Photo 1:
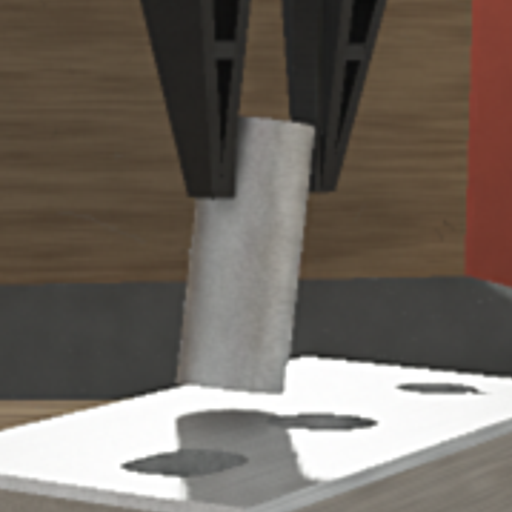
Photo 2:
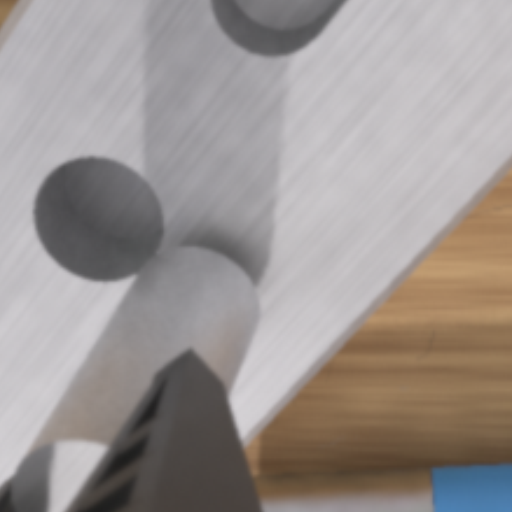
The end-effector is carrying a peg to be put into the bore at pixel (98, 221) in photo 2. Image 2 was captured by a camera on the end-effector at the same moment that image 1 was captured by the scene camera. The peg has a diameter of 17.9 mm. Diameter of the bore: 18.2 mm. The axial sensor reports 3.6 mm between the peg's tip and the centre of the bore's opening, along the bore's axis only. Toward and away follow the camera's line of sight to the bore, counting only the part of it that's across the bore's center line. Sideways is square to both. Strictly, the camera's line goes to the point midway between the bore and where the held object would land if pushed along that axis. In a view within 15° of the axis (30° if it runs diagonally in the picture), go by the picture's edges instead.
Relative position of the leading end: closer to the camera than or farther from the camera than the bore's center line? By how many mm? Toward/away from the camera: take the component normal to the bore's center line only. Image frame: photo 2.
3.1 mm farther
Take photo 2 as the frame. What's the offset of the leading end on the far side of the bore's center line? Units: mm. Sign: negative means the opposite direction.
3.1
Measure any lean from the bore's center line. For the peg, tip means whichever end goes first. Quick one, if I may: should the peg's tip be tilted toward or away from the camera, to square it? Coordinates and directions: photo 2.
Away
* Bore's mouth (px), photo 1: (323, 421)
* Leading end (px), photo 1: (230, 389)
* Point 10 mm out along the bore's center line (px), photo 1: (324, 359)
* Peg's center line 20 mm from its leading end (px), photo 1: (244, 267)
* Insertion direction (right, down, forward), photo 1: [-0.02, 0.99, 0.13]
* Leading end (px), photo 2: (196, 305)
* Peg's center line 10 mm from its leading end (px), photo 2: (176, 343)
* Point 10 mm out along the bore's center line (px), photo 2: (80, 248)
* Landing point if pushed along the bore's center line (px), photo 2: (200, 294)
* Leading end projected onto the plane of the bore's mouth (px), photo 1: (230, 411)
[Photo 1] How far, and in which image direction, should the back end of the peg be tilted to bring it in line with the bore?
5° to the left
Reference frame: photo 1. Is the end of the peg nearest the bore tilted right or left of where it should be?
left
